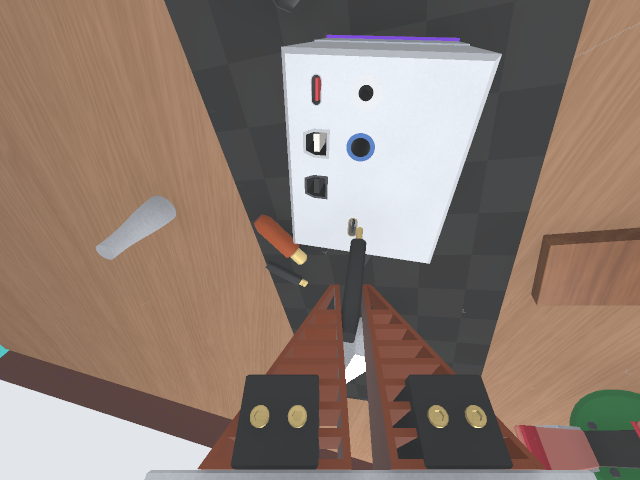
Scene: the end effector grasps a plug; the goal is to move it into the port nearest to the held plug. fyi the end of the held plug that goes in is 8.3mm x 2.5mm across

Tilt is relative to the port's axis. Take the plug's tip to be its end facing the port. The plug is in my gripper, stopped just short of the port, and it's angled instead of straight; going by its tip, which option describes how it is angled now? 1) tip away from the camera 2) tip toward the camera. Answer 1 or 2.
2
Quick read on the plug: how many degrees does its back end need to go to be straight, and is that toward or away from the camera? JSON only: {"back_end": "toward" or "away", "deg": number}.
{"back_end": "toward", "deg": 11.4}
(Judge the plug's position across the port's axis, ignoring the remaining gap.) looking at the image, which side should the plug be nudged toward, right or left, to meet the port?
left
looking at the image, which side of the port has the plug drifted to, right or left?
right
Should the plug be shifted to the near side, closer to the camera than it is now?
No
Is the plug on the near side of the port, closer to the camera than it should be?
Yes
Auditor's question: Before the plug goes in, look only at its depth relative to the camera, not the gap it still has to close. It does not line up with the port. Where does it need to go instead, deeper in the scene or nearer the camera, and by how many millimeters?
Deeper in the scene, 2.1 mm
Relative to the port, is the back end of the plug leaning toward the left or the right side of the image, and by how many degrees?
Toward the right side, 3.4 degrees
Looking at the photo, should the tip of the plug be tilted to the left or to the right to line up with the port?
To the right.
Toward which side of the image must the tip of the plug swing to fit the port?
Right
